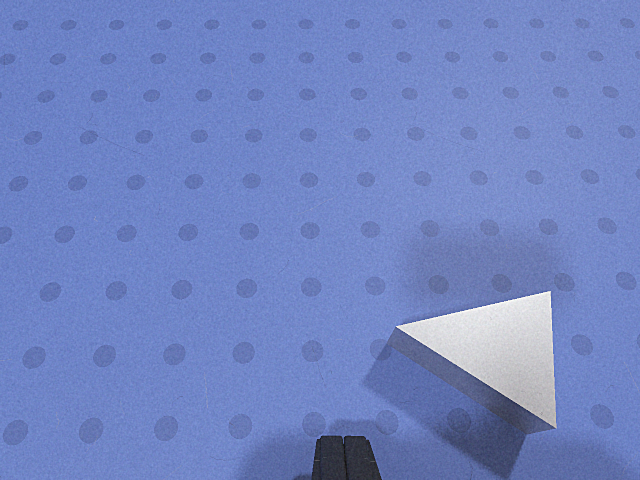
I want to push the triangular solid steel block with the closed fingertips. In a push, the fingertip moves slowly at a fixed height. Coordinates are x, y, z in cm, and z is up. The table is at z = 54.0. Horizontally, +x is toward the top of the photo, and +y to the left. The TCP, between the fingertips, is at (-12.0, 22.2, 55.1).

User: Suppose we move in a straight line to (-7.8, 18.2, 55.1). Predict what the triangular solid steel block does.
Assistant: It slides, and turns clockwise by about 40° (seen from above).

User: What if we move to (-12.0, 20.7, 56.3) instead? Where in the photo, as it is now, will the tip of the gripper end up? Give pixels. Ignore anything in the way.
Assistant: (395, 460)
